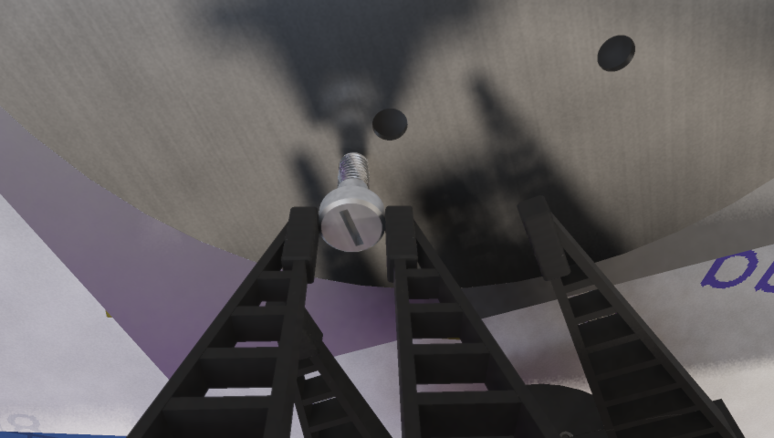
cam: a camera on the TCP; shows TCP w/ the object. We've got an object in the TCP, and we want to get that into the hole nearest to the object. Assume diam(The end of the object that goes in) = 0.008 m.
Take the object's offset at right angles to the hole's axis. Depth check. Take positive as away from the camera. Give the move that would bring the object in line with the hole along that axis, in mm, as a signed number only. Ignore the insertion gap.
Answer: -10

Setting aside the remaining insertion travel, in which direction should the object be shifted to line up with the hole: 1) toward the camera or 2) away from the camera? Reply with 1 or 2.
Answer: 1

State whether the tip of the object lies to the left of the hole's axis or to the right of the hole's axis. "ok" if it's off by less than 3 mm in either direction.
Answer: Left

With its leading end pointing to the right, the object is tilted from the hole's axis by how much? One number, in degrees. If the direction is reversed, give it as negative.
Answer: +1

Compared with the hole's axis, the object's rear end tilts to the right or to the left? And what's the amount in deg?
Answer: Left, 1 degree

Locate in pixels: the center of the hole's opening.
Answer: (390, 124)

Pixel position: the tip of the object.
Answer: (353, 165)

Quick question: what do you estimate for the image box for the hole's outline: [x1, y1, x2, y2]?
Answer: [372, 108, 407, 140]

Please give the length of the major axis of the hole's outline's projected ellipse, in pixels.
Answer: 36 px

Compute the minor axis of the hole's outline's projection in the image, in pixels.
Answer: 32 px

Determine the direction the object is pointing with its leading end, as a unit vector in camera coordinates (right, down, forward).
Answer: [-0.03, -0.60, 0.80]

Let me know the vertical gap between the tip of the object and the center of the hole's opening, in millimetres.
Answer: 3 mm

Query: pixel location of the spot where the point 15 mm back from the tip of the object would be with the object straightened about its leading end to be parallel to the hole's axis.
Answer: (354, 197)

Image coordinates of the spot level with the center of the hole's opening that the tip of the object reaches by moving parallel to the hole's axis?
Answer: (353, 159)

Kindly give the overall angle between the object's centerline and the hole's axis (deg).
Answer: 1 degree
